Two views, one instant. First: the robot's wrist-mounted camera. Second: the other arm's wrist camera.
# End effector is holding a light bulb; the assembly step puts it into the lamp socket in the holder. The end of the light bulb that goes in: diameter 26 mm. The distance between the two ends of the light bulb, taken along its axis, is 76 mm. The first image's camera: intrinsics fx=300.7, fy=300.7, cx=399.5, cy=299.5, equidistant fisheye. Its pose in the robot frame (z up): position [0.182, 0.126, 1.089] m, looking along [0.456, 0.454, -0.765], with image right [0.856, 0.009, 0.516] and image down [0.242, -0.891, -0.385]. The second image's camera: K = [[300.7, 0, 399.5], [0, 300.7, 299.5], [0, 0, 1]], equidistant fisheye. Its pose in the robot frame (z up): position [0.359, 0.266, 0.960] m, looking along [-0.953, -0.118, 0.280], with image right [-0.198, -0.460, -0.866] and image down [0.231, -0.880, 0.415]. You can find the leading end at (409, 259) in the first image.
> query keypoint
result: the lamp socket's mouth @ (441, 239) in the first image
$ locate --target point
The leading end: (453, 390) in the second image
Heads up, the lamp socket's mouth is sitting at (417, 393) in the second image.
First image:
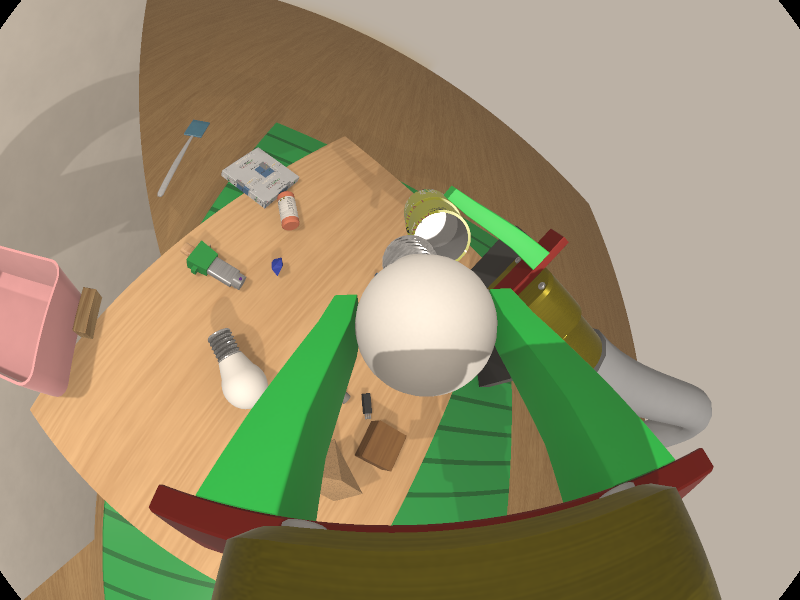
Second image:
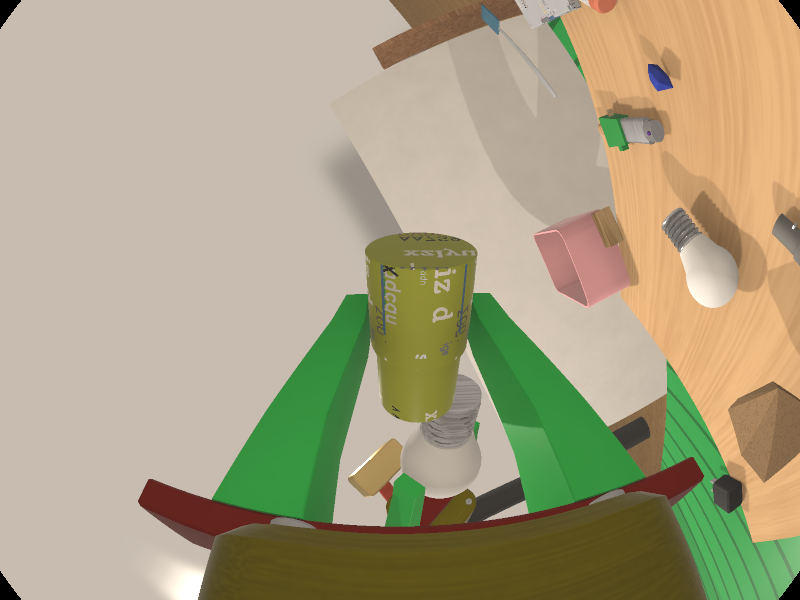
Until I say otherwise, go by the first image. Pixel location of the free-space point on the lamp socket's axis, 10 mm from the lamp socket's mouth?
(444, 245)

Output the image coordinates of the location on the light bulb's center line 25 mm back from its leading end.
(415, 283)

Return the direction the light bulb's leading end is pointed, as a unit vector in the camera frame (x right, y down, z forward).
[-0.07, -0.50, 0.86]

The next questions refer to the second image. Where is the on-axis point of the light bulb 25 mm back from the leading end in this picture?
(447, 427)

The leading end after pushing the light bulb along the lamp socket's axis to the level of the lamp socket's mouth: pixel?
(455, 379)

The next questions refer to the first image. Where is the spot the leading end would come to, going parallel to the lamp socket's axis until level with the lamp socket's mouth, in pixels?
(408, 254)

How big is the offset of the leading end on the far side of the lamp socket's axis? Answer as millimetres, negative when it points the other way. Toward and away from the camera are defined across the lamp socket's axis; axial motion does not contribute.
3

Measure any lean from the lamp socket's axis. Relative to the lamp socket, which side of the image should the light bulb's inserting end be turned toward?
Right

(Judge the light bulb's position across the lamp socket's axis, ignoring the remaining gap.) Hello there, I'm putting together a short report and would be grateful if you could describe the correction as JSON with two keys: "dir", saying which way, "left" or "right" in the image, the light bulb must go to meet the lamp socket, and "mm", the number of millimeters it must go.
{"dir": "right", "mm": 18}

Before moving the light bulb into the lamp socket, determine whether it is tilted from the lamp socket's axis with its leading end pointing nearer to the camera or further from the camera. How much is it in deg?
1° nearer
